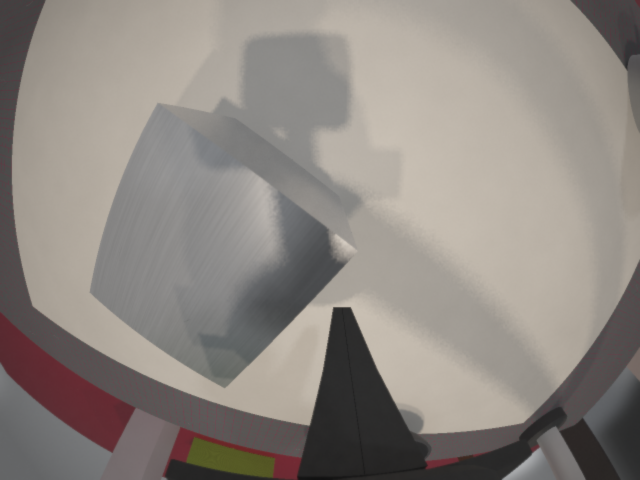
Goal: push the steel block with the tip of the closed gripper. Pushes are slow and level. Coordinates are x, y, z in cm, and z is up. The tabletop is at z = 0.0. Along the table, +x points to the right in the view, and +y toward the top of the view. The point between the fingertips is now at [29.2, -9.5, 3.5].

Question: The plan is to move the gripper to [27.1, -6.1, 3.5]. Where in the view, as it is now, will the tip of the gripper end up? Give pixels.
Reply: [288, 246]

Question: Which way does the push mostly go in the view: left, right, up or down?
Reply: up

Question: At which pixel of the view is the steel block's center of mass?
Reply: [222, 237]

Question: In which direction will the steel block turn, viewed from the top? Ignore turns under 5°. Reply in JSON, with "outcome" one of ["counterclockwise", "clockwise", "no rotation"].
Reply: {"outcome": "counterclockwise"}

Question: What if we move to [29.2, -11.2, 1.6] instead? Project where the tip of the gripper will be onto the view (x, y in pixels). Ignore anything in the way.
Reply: [337, 322]

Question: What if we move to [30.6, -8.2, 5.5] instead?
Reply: [384, 322]

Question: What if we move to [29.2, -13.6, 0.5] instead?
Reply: [334, 341]

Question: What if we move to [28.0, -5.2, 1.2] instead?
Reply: [312, 209]
